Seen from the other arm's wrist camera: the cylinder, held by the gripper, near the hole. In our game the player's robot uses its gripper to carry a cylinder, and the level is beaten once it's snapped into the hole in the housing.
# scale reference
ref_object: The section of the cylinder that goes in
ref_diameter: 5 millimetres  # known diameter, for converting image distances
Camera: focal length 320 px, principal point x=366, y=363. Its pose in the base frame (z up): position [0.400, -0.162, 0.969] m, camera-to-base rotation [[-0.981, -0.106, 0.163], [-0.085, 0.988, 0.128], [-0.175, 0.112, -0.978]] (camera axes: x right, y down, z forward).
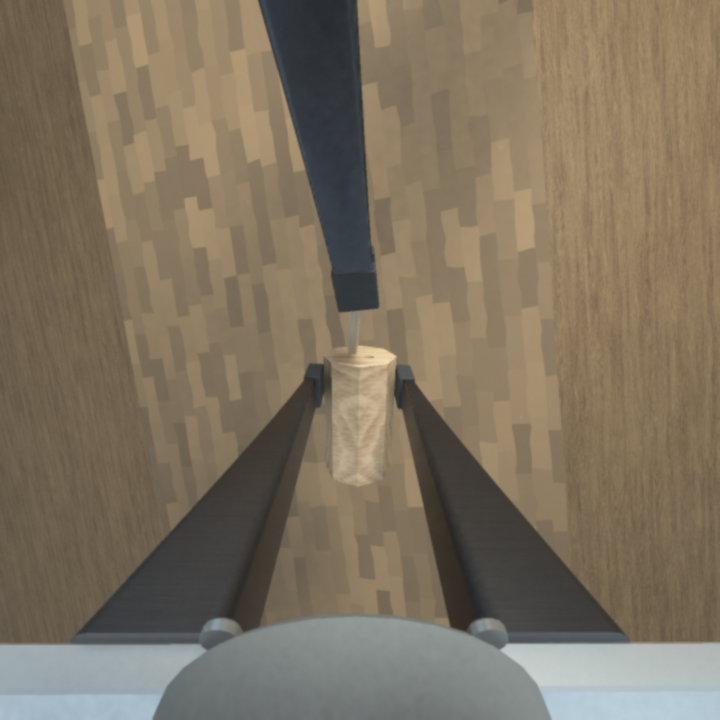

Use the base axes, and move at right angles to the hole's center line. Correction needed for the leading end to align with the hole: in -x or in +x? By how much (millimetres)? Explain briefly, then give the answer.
Move right ≈ 8.4 mm, along [-0.98, -0.07, -0.19]
Move away from the camera ≈ -0.1 mm, along [0.20, -0.17, -0.97]
x: 8.4 × -0.98 + -0.1 × 0.2 = -8.3 mm
Final answer: 8.3 mm -x

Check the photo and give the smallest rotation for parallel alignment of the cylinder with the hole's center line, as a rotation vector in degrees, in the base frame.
[25, 2, 8]

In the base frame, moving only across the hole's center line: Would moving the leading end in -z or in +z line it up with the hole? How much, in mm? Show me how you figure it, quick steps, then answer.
Move right ≈ 8.4 mm, along [-0.98, -0.07, -0.19]
Move away from the camera ≈ -0.1 mm, along [0.20, -0.17, -0.97]
z: 8.4 × -0.19 + -0.1 × -0.97 = -1.5 mm
Final answer: 1.5 mm -z

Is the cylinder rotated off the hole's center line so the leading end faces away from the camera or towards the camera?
away

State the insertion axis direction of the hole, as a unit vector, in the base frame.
[-0.03, 0.98, -0.18]
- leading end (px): x=352, y=352
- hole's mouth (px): x=369, y=357
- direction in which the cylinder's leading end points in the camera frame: [-0.08, 0.73, 0.68]
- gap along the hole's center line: 2.3 mm
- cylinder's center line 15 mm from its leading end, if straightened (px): x=352, y=322
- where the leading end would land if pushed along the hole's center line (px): x=352, y=356
